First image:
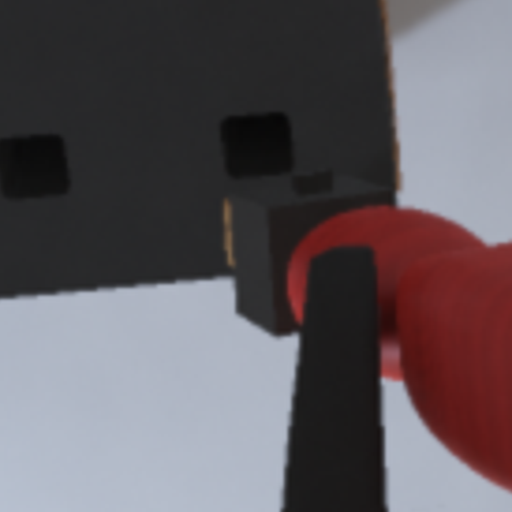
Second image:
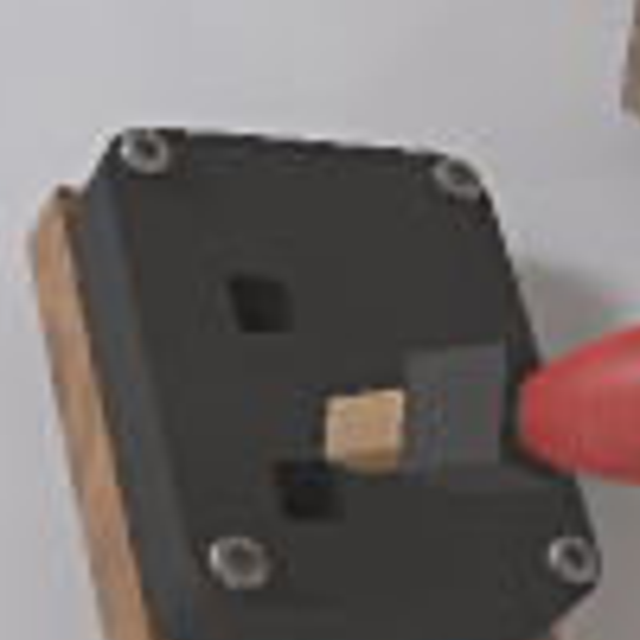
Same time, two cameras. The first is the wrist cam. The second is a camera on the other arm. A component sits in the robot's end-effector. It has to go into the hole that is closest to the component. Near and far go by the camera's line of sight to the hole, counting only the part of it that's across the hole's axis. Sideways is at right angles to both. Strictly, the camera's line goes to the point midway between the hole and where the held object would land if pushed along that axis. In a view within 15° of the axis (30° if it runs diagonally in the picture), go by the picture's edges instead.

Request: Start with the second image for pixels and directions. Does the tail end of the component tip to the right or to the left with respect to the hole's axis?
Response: Right
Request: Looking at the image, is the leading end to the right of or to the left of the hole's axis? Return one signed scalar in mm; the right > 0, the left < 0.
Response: -0.9
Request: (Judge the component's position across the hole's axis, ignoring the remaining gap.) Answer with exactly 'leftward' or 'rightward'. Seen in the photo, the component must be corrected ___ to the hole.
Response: rightward
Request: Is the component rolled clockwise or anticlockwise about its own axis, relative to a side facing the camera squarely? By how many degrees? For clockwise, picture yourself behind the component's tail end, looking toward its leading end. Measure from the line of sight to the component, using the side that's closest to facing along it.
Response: Unclear from this view: somewhere between 39° clockwise and 7° clockwise. I'd look again from closer, or from another side.
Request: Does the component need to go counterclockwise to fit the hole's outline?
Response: Yes
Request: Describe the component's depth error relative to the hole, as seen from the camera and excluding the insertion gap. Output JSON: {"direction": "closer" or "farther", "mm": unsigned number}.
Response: {"direction": "closer", "mm": 1.4}
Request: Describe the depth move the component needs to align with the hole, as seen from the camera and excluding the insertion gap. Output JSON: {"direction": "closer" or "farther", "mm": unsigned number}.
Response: {"direction": "farther", "mm": 1.4}
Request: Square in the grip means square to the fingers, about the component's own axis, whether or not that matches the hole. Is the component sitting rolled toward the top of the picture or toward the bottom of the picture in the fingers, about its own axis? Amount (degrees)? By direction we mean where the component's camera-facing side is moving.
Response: 3° down
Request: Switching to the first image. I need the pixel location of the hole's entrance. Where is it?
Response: [257, 145]
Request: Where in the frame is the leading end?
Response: [256, 227]
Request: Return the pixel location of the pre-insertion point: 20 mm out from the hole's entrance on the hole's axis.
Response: [249, 251]
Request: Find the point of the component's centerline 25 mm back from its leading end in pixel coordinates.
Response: [331, 260]
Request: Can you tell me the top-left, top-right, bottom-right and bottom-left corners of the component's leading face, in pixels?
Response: [222, 197], [285, 188], [290, 257], [227, 267]
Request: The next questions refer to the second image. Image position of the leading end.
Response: [345, 435]
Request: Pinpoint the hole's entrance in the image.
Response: [309, 490]
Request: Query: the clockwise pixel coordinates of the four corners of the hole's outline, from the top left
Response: [270, 459], [332, 460], [347, 520], [285, 520]
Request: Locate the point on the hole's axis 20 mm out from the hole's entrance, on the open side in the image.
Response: [380, 405]
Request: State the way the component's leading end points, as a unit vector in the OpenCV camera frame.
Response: [-0.81, -0.02, 0.58]
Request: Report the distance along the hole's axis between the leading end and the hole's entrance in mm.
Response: 13.7 mm
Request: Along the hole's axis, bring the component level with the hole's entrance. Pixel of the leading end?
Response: [298, 492]
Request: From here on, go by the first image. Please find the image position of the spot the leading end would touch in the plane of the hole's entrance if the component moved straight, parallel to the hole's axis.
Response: [261, 156]
